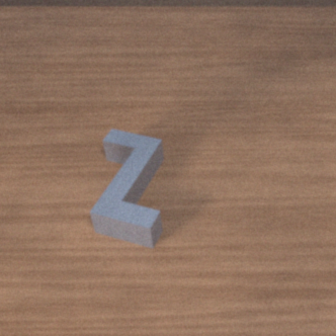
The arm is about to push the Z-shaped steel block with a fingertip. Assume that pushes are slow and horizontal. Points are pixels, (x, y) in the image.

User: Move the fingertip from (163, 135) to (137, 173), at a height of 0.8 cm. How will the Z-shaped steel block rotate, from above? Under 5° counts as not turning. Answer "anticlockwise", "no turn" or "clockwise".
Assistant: no turn
